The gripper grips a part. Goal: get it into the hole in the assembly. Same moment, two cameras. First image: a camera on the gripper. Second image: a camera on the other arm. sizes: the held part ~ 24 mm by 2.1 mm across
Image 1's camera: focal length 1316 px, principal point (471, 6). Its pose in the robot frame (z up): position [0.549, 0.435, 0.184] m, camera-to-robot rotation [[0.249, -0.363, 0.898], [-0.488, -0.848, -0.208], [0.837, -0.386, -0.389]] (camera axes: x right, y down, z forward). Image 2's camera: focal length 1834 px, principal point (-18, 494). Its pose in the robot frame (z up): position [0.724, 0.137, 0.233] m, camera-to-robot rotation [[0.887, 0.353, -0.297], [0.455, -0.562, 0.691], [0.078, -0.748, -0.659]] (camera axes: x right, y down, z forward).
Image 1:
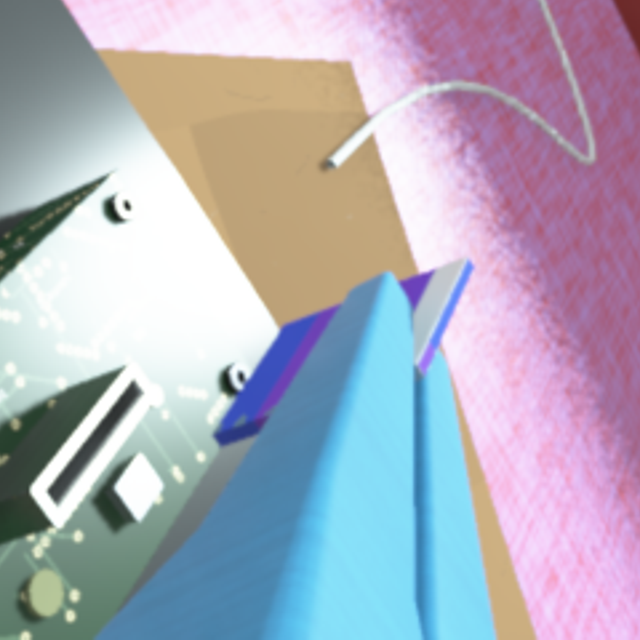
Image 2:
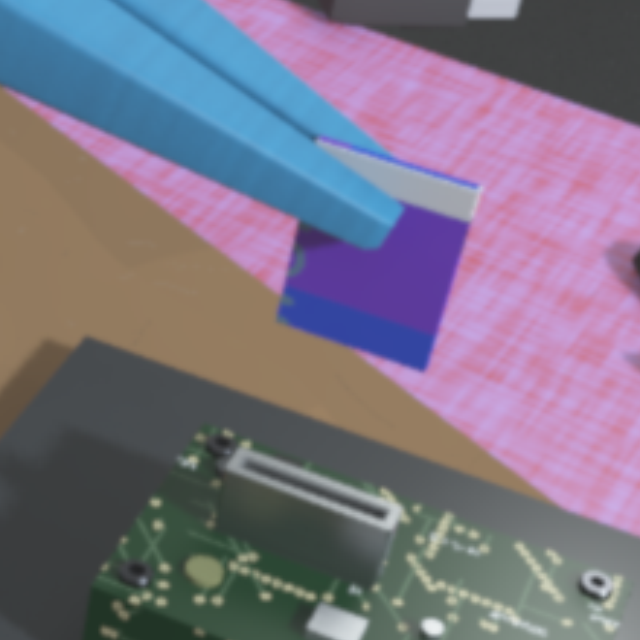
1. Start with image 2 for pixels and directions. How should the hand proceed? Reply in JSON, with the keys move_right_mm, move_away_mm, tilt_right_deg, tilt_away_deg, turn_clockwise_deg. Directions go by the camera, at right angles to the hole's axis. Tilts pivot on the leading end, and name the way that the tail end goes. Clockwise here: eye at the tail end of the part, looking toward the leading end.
{"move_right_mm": 0.0, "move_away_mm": -0.2, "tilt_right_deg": 0, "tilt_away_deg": 0, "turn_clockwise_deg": 0}
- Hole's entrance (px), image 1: (98, 439)
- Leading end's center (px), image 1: (252, 383)
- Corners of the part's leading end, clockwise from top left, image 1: (281, 325), (289, 336), (219, 448), (210, 435)
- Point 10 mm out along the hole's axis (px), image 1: (149, 420)
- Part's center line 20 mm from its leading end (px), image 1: (371, 340)
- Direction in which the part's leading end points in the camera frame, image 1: [-0.84, 0.39, 0.39]
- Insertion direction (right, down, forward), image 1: [-0.84, 0.39, 0.39]
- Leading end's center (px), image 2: (350, 344)
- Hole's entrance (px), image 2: (313, 487)
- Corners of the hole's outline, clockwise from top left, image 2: (246, 457), (387, 509), (382, 519), (241, 465)
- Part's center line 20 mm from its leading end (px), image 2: (379, 234)
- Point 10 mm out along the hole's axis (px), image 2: (325, 440)
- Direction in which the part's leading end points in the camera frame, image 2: [-0.08, 0.75, 0.66]
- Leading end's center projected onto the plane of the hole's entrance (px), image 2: (313, 486)
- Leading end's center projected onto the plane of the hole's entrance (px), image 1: (97, 438)
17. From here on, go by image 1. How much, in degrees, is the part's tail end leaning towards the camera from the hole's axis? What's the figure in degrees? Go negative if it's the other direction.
0
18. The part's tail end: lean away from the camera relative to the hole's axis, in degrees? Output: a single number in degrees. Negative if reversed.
0
